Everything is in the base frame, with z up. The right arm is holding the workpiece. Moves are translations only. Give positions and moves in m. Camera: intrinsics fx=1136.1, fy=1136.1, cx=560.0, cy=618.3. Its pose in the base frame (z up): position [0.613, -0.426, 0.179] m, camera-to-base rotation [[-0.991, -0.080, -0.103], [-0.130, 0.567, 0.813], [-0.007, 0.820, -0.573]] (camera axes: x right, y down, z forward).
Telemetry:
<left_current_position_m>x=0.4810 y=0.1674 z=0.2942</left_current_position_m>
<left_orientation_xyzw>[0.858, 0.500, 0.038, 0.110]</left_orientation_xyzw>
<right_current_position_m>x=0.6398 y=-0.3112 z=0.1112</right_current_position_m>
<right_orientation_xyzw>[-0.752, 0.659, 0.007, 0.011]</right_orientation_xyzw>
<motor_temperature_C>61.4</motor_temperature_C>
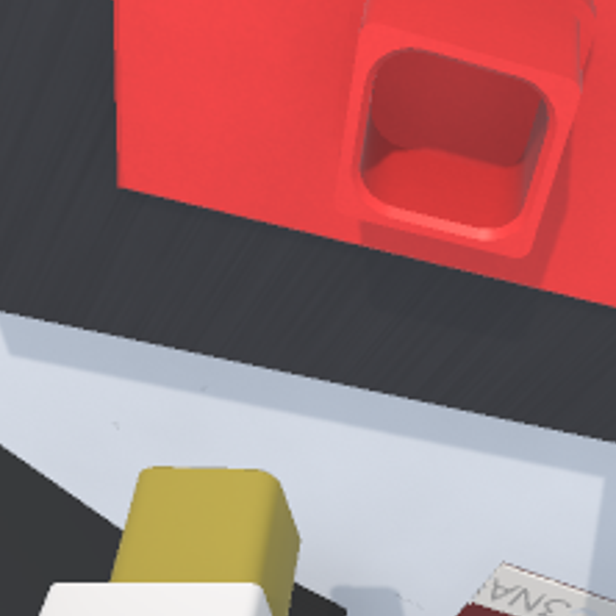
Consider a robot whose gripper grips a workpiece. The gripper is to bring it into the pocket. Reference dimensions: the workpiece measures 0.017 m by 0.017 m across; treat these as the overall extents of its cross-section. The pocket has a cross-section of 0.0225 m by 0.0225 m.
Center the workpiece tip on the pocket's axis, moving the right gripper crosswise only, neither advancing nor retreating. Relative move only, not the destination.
x=-0.0244 y=-0.0246 z=0.0000
